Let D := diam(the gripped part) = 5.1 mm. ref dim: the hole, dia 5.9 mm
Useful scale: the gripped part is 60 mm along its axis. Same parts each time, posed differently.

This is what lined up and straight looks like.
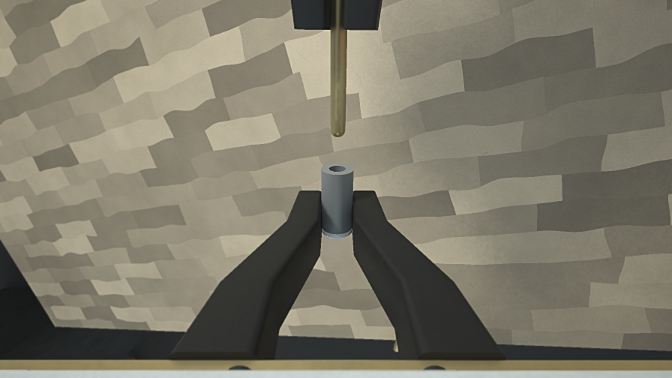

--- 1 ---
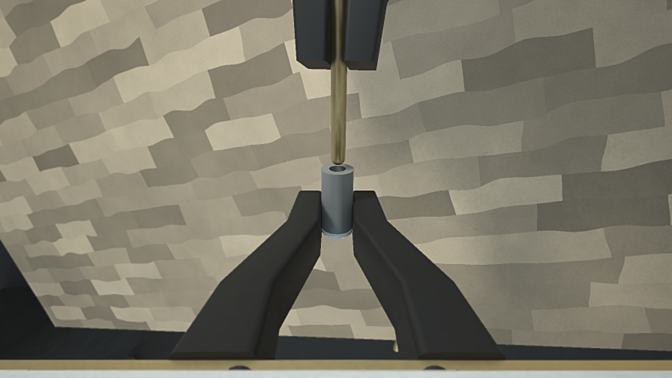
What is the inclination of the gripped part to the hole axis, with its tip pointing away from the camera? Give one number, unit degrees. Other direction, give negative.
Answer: 0.0

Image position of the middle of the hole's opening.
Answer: [337, 168]

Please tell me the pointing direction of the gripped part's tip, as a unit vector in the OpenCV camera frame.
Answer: [-0.01, 0.91, 0.41]

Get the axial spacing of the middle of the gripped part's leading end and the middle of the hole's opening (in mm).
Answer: 1 mm

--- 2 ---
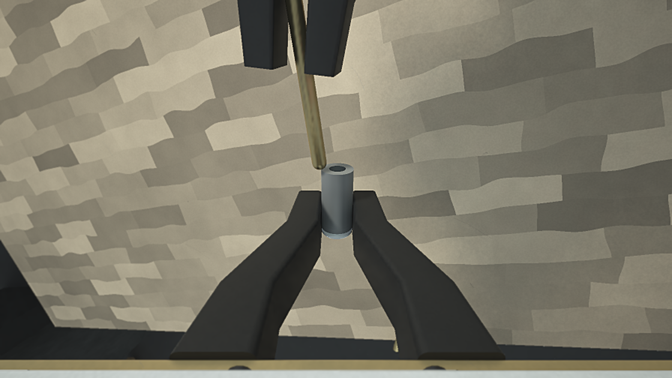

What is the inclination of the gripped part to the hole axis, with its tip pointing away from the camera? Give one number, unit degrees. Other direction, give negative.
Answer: -2.4

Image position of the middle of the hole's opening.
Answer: [337, 168]

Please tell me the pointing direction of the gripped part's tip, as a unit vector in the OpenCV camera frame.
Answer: [0.13, 0.92, 0.37]

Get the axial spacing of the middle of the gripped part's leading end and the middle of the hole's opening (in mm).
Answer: 1 mm

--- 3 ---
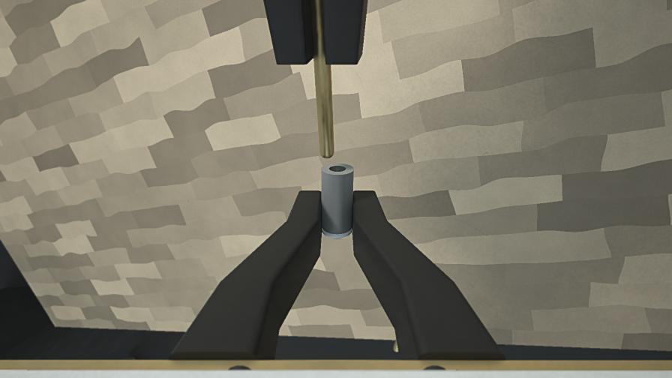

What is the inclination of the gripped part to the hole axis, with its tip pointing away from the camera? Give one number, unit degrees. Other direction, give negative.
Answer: 7.4

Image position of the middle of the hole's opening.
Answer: [337, 168]

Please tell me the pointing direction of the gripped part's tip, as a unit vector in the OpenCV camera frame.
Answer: [0.03, 0.85, 0.53]

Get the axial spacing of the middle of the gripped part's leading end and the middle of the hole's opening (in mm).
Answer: 4 mm

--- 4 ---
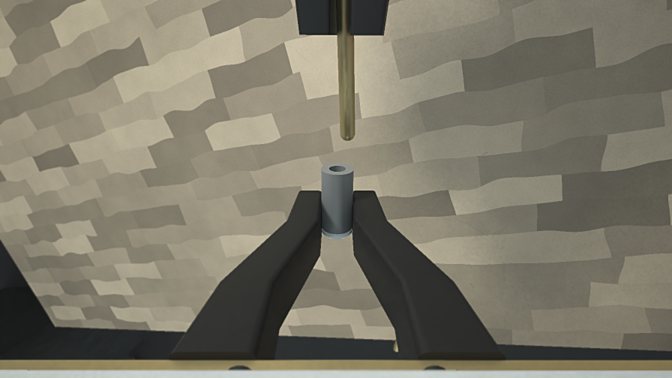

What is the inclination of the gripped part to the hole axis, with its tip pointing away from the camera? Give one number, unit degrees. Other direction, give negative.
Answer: 1.9

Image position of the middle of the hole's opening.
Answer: [337, 168]

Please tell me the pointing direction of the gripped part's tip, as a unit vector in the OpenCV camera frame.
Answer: [0.03, 0.90, 0.44]

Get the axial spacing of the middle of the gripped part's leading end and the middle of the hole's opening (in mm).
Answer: 10 mm

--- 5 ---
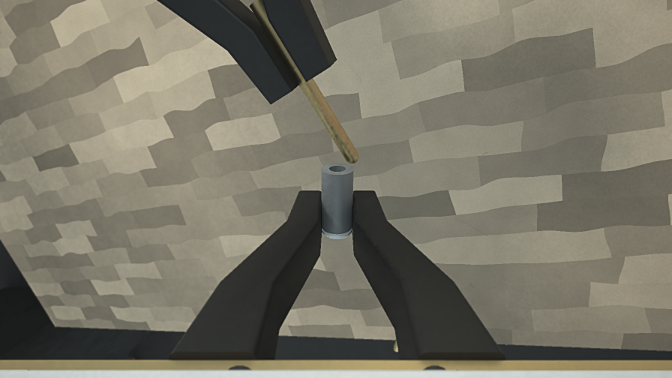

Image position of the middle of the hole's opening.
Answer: [337, 168]

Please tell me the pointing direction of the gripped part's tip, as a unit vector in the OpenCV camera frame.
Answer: [0.52, 0.78, 0.34]

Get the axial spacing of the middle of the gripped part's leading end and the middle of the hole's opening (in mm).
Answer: 1 mm

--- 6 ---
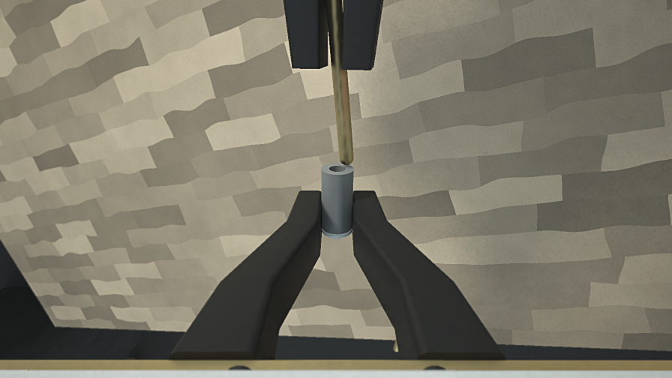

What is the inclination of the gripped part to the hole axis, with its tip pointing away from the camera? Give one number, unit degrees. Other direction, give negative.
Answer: -6.6

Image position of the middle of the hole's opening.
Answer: [337, 168]

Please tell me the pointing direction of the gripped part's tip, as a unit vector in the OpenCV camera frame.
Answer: [0.09, 0.95, 0.30]

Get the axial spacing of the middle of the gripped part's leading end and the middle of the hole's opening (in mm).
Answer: 1 mm

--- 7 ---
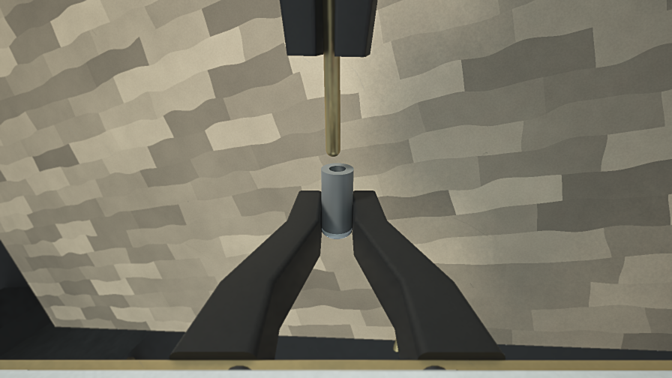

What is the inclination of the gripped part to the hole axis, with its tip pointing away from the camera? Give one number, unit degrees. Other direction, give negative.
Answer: 0.3

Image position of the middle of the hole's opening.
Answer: [337, 168]

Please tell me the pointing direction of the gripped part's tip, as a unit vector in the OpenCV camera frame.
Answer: [0.01, 0.91, 0.42]

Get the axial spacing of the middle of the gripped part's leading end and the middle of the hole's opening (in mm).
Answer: 5 mm
